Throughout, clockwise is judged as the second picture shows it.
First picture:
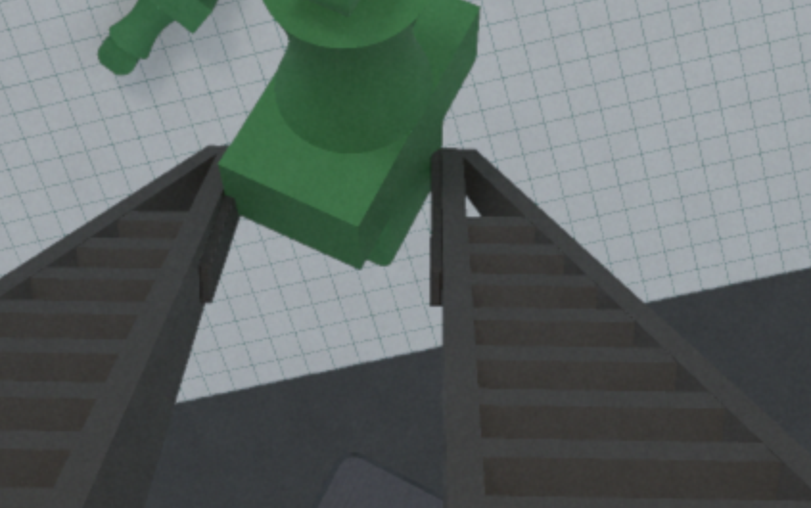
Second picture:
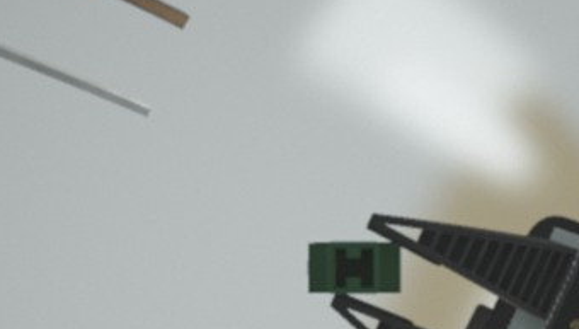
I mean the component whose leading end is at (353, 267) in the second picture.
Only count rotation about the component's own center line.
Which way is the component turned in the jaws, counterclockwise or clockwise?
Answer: counterclockwise
